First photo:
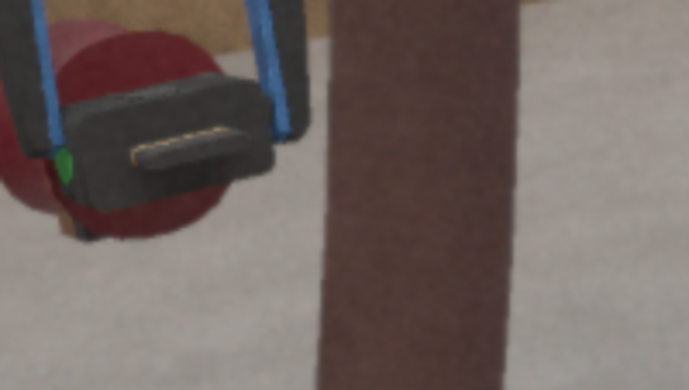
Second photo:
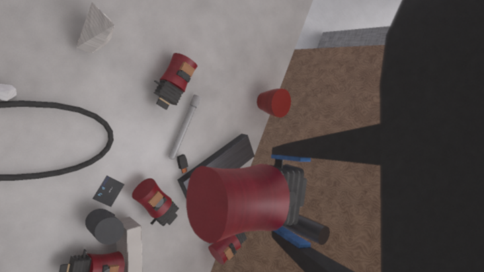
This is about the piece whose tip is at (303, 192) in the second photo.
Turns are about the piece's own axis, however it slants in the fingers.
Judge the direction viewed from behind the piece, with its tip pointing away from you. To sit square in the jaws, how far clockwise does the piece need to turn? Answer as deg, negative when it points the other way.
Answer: -9
